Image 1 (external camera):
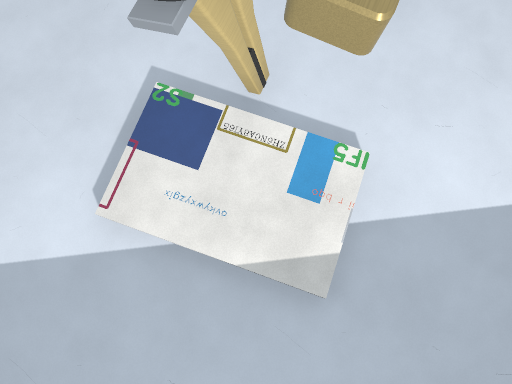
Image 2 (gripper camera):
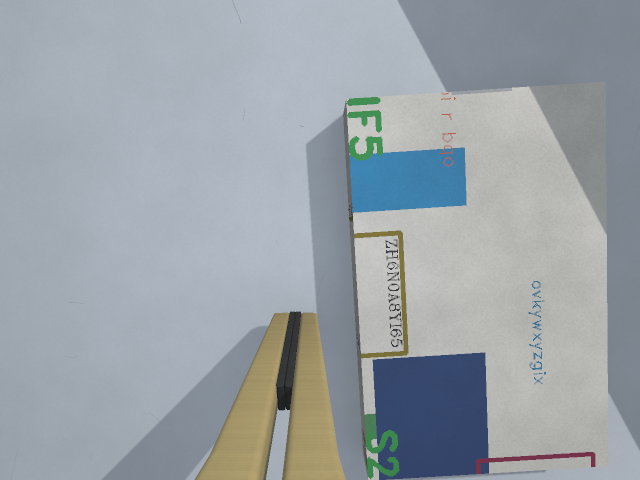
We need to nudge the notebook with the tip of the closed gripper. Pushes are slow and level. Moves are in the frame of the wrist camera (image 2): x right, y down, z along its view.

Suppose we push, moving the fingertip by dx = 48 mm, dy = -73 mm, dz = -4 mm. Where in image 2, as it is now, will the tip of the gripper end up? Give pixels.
(415, 139)

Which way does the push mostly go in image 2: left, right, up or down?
up

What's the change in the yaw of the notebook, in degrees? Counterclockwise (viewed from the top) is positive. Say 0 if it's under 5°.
-21
